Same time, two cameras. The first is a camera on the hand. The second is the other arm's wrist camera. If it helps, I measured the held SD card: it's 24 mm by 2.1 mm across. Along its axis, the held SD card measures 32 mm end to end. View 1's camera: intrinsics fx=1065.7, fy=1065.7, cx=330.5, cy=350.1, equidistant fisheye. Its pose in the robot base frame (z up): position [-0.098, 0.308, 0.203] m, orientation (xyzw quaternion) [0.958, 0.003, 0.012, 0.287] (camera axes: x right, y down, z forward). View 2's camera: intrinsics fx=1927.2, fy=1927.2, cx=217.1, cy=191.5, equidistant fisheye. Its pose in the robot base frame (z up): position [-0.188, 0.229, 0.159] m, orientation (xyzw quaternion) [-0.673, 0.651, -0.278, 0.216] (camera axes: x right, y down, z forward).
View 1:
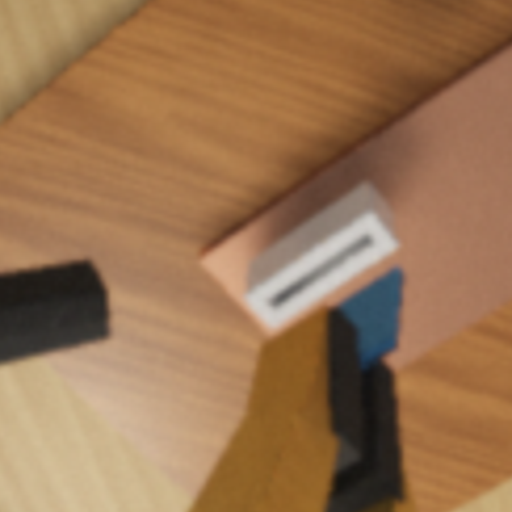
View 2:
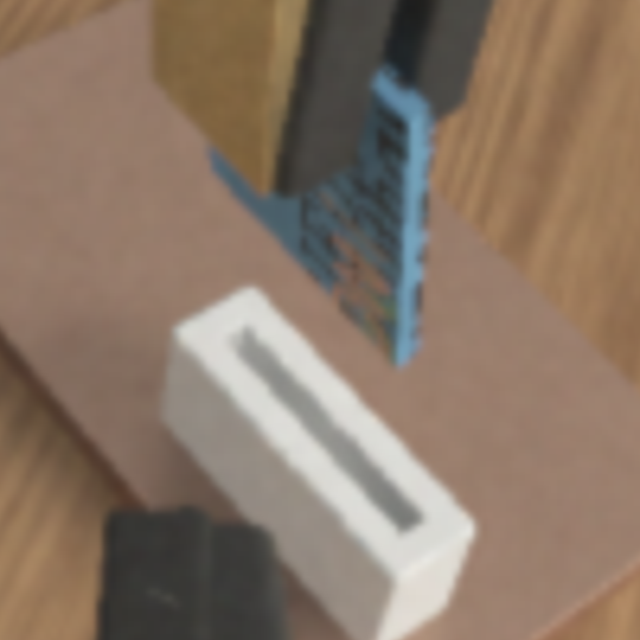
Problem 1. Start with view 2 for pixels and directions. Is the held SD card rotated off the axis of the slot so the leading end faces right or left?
Right
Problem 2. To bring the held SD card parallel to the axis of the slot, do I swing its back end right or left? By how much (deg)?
Right, 7°
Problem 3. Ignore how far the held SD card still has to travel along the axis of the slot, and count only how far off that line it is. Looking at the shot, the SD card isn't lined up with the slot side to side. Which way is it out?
Left
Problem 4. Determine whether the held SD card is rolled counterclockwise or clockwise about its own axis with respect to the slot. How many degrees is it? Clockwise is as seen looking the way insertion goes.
0°
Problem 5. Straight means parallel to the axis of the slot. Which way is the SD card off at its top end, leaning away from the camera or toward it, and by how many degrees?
Toward the camera, 8°
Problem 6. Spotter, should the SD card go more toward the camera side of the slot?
Yes
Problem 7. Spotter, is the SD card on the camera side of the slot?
No
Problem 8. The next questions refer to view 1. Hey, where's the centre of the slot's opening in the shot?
(320, 271)
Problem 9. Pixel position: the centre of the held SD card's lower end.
(346, 303)
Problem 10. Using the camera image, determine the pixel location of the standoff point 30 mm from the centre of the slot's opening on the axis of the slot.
(322, 358)
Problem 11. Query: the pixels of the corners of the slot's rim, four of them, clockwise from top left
(266, 300), (367, 232), (375, 242), (274, 309)
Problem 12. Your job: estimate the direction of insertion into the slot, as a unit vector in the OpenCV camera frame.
[-0.02, -0.55, 0.83]
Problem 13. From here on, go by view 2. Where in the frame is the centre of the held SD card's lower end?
(311, 260)
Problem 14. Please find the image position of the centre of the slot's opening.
(320, 424)
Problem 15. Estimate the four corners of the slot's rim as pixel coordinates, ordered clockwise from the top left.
(221, 336), (245, 322), (424, 517), (401, 533)
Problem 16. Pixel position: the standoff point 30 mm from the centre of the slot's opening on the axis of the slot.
(375, 197)
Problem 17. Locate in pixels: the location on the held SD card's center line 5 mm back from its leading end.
(310, 226)
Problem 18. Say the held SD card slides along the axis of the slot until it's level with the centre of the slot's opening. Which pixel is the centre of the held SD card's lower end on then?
(285, 381)
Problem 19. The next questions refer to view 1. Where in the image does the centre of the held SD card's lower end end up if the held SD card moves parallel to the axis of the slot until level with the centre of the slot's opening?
(343, 258)
